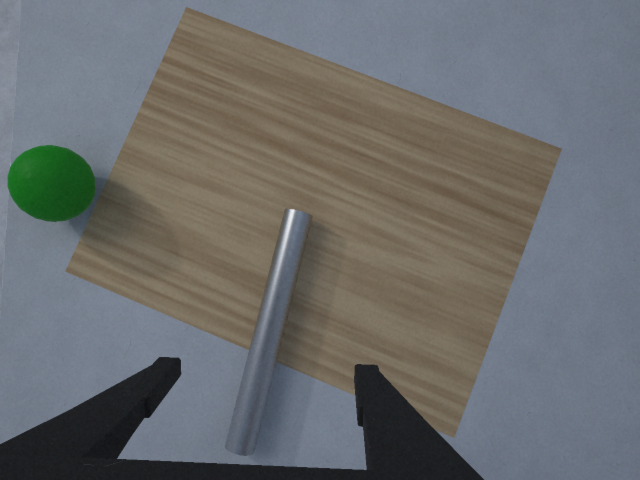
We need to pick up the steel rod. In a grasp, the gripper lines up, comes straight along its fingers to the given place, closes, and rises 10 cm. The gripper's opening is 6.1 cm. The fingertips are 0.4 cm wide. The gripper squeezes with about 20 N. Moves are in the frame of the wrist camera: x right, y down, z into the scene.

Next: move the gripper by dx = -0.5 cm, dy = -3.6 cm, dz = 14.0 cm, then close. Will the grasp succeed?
No.
